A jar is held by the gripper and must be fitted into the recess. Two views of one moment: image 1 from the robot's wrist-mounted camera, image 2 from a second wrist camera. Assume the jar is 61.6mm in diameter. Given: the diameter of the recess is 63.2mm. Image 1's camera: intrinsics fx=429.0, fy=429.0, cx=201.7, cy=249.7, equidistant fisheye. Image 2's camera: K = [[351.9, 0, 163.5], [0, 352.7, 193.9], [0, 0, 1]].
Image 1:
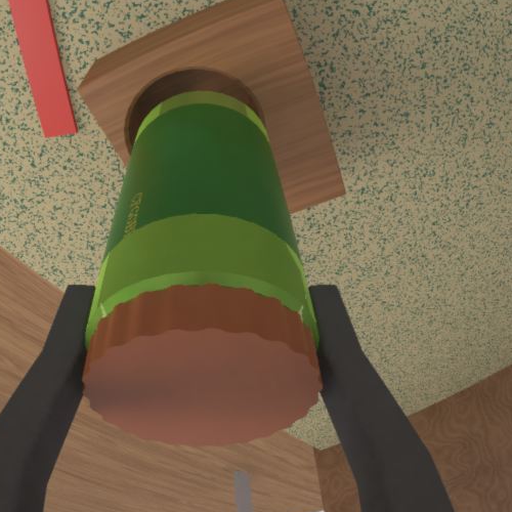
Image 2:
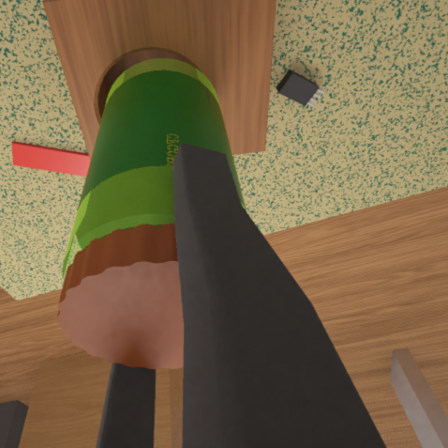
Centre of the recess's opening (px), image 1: [195, 133]
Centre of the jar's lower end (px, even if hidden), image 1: [202, 152]
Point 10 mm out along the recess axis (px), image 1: [195, 143]
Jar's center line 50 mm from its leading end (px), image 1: [202, 217]
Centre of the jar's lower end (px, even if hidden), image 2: [162, 113]
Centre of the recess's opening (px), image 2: [153, 107]
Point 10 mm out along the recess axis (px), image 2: [152, 116]
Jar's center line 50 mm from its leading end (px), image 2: [162, 168]
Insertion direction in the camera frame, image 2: [-0.02, -0.63, 0.77]
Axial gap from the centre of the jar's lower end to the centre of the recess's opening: 10 mm
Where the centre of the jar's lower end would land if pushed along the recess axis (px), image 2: [162, 105]
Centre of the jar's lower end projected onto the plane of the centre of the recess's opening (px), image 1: [201, 142]
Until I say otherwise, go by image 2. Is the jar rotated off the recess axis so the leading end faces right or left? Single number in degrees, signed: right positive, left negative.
+1
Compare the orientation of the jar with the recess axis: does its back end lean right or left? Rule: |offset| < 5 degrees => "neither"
neither
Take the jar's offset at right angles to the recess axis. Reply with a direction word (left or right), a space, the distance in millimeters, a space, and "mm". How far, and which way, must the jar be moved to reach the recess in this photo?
left 5 mm
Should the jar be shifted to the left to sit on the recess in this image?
Yes
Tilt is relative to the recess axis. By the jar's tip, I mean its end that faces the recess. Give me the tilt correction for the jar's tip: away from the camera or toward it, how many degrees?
Away from the camera, 2°
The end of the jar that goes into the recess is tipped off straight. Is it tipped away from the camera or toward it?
toward
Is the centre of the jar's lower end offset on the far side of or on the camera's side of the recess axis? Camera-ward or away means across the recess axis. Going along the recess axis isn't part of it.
Camera's side
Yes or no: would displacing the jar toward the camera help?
No
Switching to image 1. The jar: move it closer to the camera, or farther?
Closer
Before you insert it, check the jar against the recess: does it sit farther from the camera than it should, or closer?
Farther
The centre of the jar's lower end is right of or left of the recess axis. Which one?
Right
